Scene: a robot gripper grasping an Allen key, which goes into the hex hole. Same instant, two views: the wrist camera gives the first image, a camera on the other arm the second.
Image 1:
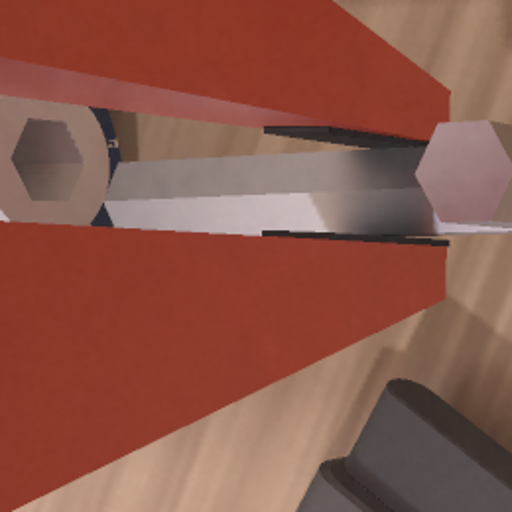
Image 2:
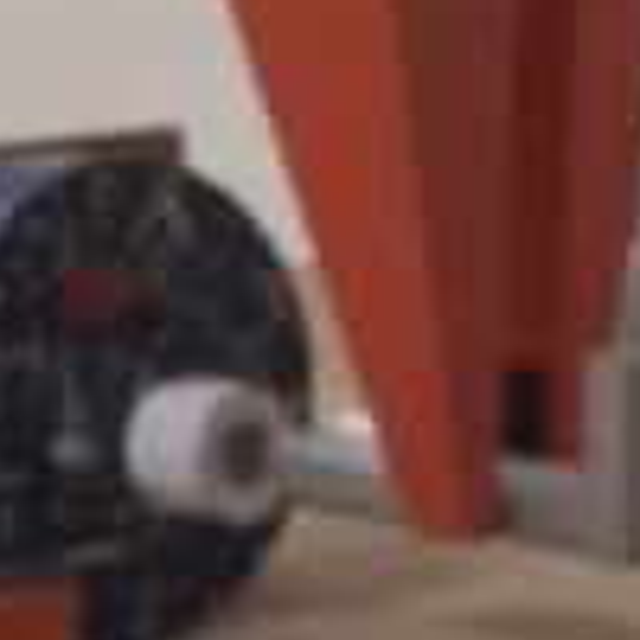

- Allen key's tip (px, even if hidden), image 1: (132, 204)
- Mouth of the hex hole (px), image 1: (48, 160)
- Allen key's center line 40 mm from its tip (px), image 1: (491, 189)
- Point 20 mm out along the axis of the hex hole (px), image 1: (206, 158)
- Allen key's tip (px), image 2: (285, 466)
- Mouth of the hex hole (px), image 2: (246, 453)
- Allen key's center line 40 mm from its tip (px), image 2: (570, 509)
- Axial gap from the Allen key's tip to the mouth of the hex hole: 10.8 mm
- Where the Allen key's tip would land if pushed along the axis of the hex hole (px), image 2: (219, 459)
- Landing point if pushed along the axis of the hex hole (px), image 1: (49, 204)
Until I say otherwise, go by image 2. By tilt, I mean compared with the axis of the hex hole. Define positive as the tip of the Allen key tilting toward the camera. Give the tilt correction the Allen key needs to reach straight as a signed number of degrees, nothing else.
-2.4
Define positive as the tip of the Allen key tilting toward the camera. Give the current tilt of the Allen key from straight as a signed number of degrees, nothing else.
2.4
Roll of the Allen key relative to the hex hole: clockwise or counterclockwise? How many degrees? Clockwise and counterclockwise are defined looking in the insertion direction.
Clockwise, 1.9 degrees
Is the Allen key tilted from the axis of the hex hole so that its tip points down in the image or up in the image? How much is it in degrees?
Up, 1.5 degrees
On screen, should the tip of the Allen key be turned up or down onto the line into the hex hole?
down
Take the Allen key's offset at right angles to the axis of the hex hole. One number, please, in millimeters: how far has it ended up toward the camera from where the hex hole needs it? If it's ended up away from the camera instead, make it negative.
+4.3 mm
